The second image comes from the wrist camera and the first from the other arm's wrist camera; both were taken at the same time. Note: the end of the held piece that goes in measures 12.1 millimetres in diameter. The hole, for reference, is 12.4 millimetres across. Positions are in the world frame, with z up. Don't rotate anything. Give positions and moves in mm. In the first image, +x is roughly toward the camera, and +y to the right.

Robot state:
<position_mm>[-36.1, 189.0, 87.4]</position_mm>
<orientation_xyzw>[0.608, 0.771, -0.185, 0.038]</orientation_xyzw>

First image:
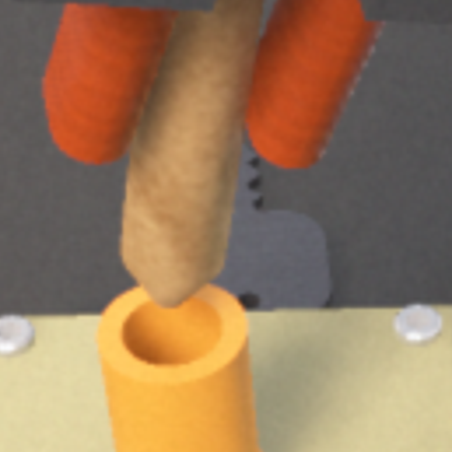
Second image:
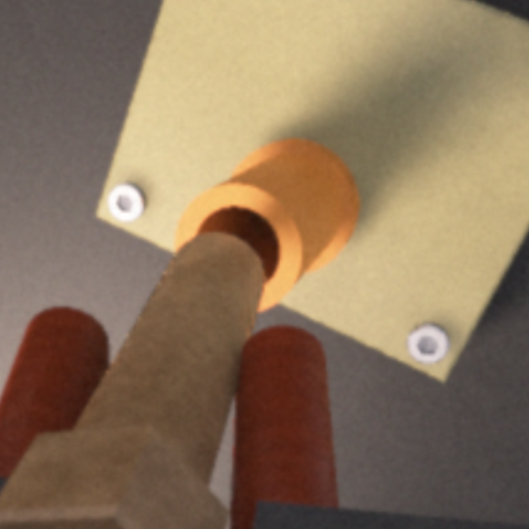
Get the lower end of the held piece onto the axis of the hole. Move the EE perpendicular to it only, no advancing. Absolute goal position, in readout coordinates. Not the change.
[-36.0, 189.0, 87.4]
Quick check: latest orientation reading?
[0.608, 0.771, -0.185, 0.038]
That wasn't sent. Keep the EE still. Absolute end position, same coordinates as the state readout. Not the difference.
[-36.1, 189.0, 87.4]
